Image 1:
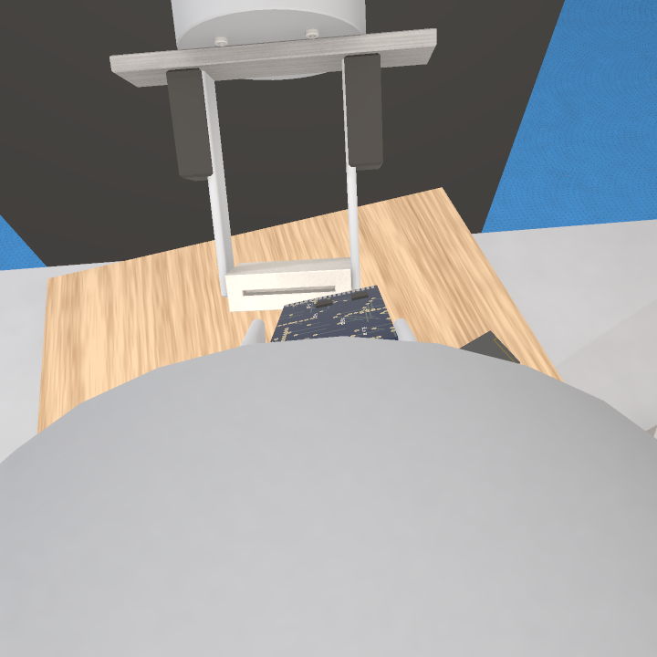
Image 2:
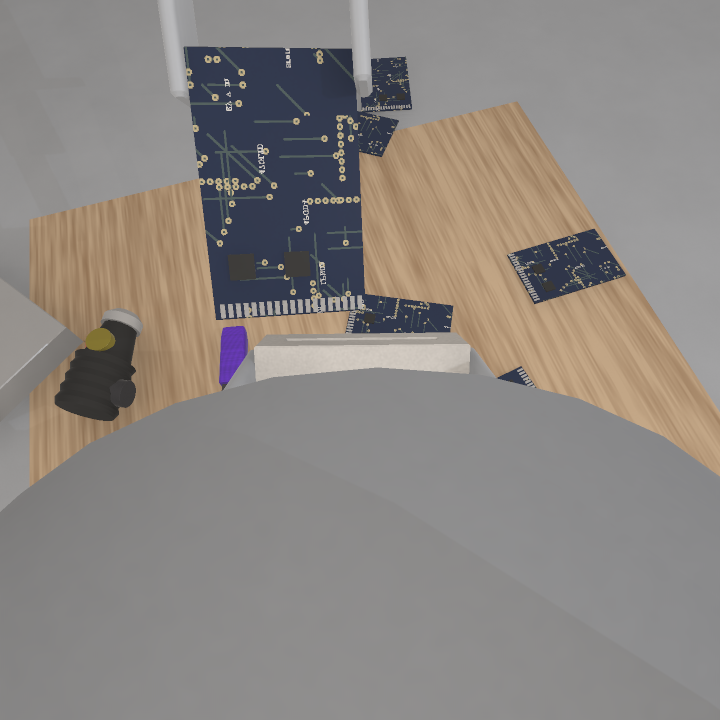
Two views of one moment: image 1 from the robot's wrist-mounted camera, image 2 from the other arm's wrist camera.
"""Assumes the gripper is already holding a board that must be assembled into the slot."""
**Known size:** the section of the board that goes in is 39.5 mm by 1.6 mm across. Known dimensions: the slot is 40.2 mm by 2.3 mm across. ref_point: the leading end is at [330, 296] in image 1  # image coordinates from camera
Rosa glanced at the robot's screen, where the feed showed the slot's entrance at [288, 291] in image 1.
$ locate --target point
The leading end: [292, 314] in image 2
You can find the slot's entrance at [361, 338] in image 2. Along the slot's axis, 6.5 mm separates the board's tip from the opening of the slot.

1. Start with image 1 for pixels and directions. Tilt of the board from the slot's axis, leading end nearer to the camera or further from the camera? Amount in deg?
Further, 1°
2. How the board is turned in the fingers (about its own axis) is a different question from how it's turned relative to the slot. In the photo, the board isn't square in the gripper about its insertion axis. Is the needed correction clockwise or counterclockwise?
Clockwise
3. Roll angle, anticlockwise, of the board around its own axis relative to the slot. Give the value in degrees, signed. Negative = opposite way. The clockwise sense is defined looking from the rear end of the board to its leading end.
9
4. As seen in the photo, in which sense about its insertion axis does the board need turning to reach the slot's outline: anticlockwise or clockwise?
clockwise
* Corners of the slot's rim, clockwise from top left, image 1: [242, 290], [334, 286], [335, 291], [243, 296]
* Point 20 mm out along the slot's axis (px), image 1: [281, 304]
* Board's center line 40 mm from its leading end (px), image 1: [330, 327]
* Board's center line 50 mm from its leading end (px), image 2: [276, 109]
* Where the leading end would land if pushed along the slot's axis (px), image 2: [293, 338]
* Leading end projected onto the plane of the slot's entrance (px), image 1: [331, 292]
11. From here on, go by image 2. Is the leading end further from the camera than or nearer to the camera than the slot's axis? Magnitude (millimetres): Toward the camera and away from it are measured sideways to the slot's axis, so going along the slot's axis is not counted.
Further, 2.7 mm
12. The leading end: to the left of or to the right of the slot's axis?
Left
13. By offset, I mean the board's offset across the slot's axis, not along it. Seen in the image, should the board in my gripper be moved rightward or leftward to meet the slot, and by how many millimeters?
Rightward, 18.3 mm
